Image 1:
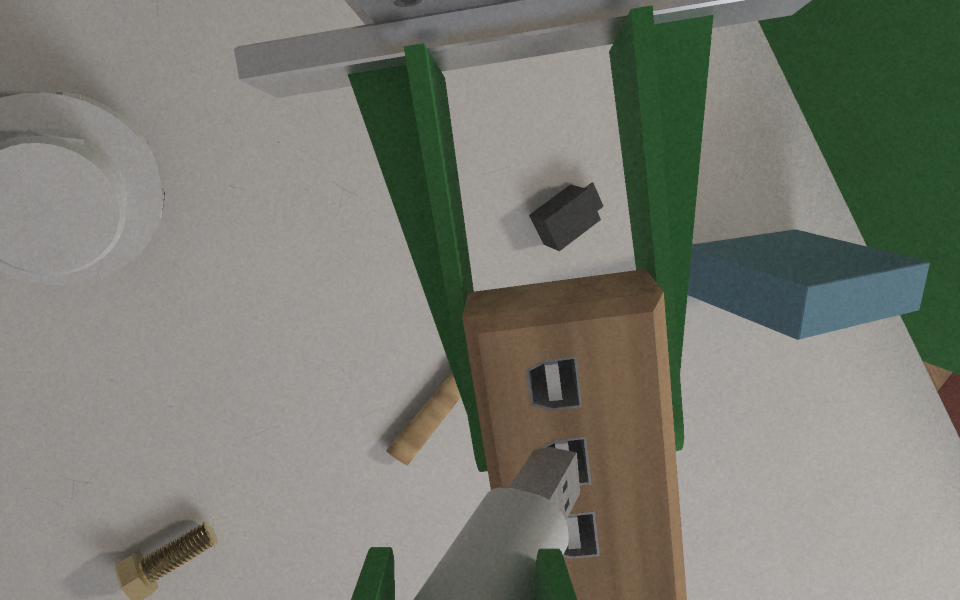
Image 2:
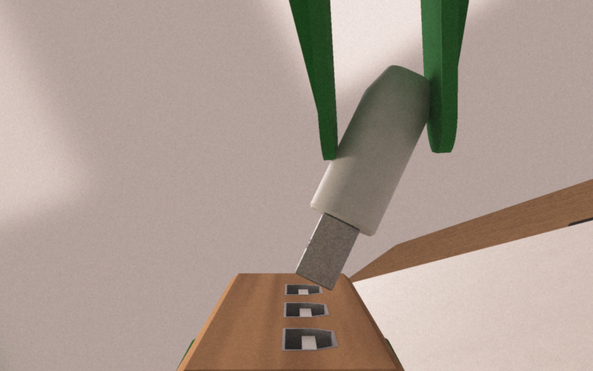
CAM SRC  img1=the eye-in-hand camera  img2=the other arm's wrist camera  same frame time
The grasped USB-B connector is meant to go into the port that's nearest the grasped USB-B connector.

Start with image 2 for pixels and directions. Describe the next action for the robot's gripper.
Swing the grasped USB-B connector's back end 26° to the left and 9° nearer to the camera, pivoting on its tip. Turn it 3° anticlockwise, as seen from its back end. Shift the grasped USB-B connector 1.3 mm to the left and 3.1 mm further from the camera. Then slide it straight in.
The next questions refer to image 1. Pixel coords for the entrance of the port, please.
[563, 463]
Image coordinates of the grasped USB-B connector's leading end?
[557, 467]
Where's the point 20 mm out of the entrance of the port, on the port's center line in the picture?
[574, 537]
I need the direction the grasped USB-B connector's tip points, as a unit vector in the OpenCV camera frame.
[0.46, -0.42, 0.78]
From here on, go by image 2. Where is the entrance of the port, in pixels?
[305, 309]
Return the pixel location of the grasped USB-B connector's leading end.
[312, 280]
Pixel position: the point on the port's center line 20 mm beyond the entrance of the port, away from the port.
[306, 205]
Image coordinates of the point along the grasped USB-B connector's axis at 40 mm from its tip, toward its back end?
[401, 92]
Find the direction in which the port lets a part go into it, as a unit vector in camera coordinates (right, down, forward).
[0.00, 1.00, 0.01]
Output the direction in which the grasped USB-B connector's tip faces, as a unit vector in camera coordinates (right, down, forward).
[-0.44, 0.89, -0.11]
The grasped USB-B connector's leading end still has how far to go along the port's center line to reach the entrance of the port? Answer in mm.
6.4 mm
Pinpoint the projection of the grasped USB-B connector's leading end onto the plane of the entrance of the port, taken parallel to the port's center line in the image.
[312, 314]
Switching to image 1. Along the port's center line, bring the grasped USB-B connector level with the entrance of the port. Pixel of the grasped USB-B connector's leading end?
[554, 447]
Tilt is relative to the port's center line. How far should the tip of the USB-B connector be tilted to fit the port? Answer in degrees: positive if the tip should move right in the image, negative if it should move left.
-26°
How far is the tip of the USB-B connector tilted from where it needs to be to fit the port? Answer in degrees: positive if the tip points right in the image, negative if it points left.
+26°
